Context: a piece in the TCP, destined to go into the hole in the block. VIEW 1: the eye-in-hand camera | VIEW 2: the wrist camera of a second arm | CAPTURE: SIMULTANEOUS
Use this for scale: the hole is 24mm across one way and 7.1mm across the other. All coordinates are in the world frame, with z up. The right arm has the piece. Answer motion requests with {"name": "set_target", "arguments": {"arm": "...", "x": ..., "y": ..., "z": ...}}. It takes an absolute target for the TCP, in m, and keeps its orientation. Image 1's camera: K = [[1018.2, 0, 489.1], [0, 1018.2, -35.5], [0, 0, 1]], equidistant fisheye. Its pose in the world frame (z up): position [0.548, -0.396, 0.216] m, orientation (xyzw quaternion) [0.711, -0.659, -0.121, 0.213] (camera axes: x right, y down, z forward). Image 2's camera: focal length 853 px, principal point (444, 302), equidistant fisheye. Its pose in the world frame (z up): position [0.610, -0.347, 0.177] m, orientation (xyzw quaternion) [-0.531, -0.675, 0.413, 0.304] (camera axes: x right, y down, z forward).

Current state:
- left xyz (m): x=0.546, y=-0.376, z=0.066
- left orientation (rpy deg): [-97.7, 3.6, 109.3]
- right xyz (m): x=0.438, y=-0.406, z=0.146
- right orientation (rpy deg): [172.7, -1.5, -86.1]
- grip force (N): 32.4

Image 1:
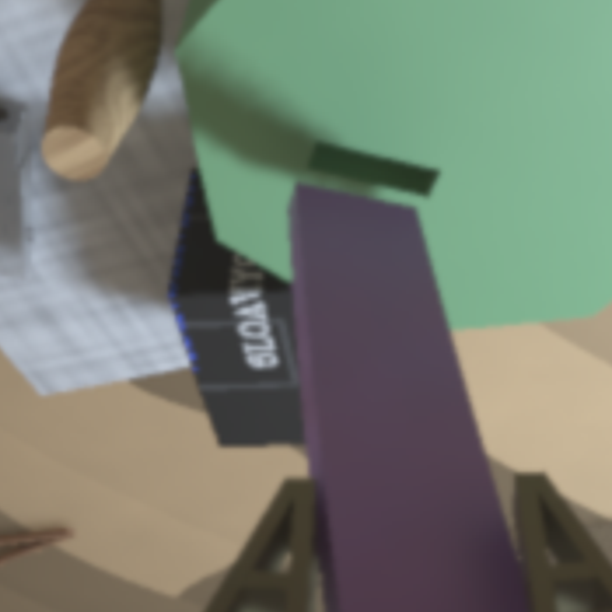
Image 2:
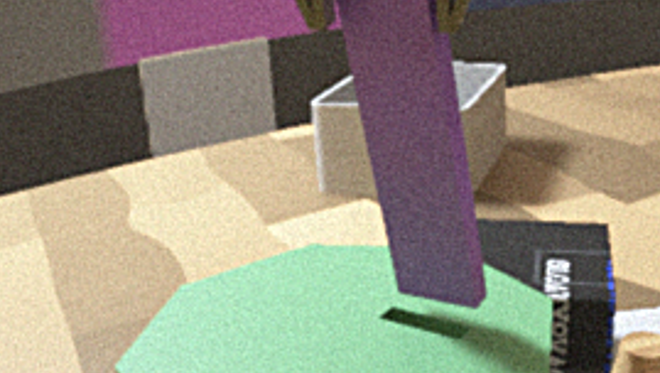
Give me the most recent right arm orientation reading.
[172.7, -1.5, -86.1]
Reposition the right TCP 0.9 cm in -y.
{"name": "set_target", "arguments": {"arm": "right", "x": 0.438, "y": -0.415, "z": 0.146}}
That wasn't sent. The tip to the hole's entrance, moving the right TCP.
{"name": "set_target", "arguments": {"arm": "right", "x": 0.442, "y": -0.410, "z": 0.140}}
